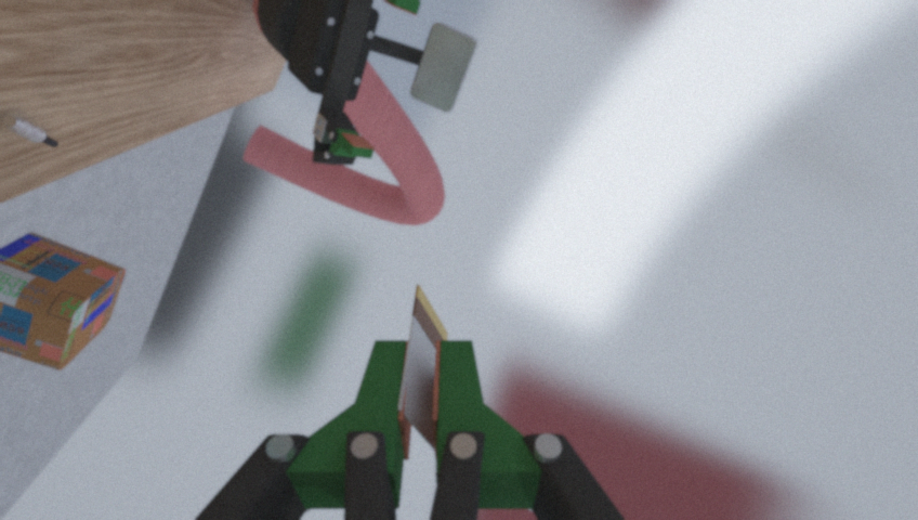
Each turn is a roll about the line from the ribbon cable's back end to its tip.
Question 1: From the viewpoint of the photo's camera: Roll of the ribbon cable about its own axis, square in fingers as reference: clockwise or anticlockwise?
Anticlockwise
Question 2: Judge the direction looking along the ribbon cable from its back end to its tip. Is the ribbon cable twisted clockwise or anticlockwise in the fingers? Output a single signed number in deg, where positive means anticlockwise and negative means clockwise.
20
